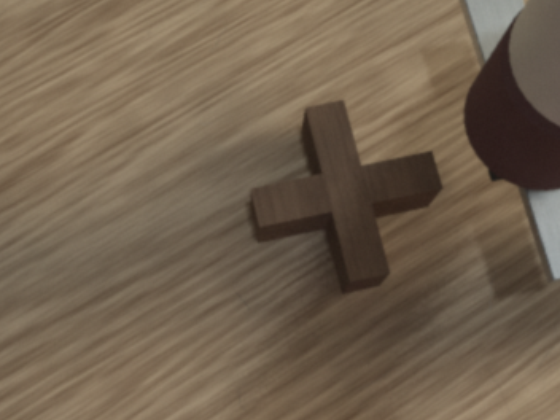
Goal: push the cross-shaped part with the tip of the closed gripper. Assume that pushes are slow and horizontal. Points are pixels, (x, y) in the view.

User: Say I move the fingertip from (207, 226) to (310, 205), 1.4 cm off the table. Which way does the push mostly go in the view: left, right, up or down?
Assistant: right

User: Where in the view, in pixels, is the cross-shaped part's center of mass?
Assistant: (342, 198)

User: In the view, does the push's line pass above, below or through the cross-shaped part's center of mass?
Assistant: Through it

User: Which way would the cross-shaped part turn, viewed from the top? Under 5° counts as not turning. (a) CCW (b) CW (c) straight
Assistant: c
